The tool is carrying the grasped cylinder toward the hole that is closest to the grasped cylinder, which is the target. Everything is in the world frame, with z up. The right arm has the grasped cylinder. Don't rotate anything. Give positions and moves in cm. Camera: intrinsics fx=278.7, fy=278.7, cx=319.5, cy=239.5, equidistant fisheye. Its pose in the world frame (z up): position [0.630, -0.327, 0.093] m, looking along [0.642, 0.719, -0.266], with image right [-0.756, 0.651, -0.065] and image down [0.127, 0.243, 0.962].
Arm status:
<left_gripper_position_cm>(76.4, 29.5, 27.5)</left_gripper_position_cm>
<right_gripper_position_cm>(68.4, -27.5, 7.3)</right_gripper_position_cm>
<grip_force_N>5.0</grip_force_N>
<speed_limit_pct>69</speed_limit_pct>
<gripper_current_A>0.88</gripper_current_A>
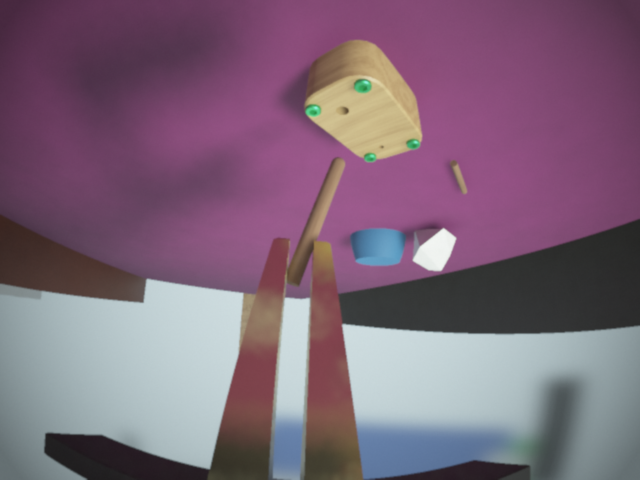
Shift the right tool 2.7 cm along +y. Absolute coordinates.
(68.4, -24.8, 7.3)

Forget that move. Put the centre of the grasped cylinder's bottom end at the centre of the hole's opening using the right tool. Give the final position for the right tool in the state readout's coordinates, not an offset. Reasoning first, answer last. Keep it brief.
Now at (68.4, -27.5, 7.3)
Move by (-0.1, -0.1, -2.0)
x: 68.4 - 0.1 = 68.3
y: -27.5 - 0.1 = -27.6
z: 7.3 - 2.0 = 5.3
Final answer: (68.3, -27.6, 5.3)
